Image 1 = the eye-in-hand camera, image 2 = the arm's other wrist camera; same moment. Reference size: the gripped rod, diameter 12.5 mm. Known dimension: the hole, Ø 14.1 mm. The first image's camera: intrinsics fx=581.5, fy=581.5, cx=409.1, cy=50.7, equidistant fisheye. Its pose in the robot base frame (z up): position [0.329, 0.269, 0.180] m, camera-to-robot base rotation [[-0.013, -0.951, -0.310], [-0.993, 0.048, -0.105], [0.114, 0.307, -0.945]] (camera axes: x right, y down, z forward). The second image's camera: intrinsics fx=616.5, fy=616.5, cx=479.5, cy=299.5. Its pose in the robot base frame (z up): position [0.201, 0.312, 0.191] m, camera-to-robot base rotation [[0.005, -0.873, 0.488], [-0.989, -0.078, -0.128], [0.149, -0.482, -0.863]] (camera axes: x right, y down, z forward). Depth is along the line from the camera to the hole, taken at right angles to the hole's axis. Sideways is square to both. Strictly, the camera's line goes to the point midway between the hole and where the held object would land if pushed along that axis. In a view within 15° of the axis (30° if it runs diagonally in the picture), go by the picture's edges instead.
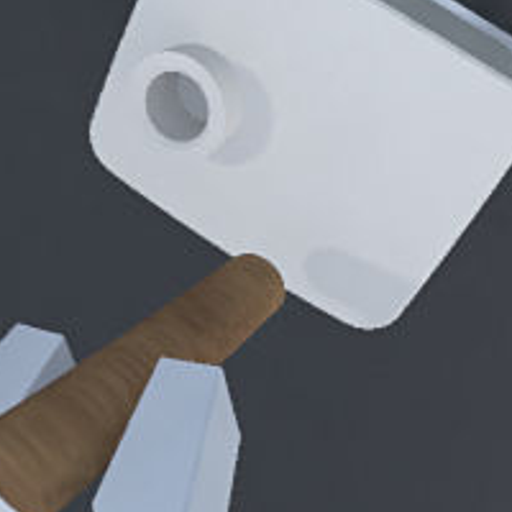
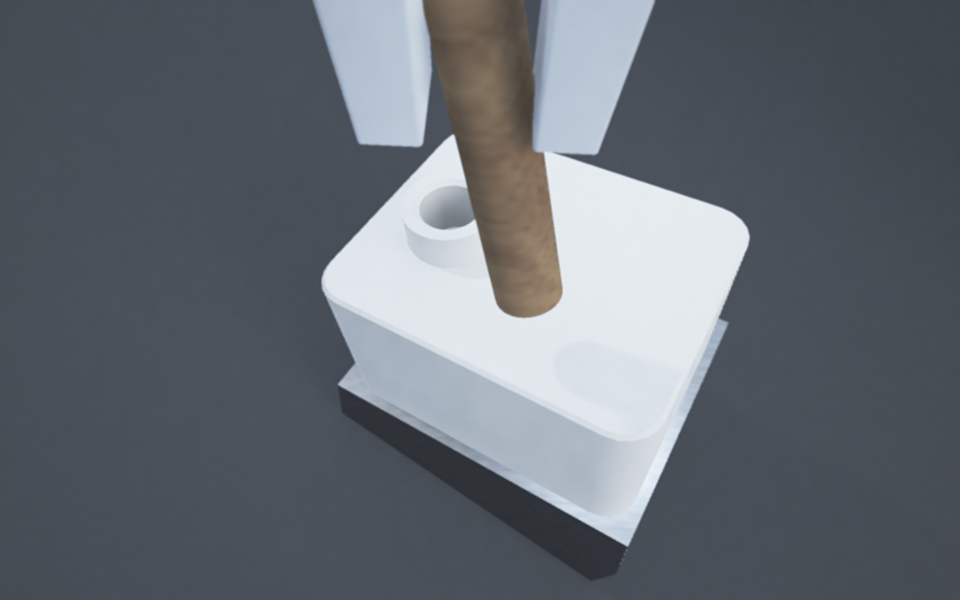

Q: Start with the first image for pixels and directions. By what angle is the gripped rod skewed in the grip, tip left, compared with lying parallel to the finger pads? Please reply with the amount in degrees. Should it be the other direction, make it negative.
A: -13
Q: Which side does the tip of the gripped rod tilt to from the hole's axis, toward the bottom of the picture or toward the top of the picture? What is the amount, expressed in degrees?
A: down, 11°
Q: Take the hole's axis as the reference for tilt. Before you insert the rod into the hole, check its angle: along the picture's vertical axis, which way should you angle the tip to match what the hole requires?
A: Up
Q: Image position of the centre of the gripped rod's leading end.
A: [255, 283]
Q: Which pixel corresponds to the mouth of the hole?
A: [173, 108]
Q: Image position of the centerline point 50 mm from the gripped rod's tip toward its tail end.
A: [74, 428]
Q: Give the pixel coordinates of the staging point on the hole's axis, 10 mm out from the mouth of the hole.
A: [146, 124]
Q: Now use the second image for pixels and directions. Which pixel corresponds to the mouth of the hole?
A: [449, 203]
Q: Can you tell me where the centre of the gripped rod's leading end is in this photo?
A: [528, 292]
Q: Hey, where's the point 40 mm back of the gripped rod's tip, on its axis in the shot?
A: [488, 86]
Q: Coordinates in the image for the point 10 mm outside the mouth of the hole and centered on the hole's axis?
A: [443, 169]
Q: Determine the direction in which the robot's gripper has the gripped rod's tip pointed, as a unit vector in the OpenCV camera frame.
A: [0.19, 0.70, 0.69]
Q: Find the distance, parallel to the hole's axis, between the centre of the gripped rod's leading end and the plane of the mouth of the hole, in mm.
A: 7.2 mm
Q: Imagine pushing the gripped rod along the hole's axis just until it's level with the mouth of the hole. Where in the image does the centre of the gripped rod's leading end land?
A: [529, 316]
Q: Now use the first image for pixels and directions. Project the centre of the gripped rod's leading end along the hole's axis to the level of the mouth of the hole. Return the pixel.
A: [267, 264]
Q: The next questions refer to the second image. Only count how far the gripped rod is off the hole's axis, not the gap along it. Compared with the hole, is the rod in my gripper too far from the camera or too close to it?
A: It's too close to the camera.
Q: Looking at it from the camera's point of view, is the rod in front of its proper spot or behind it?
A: front
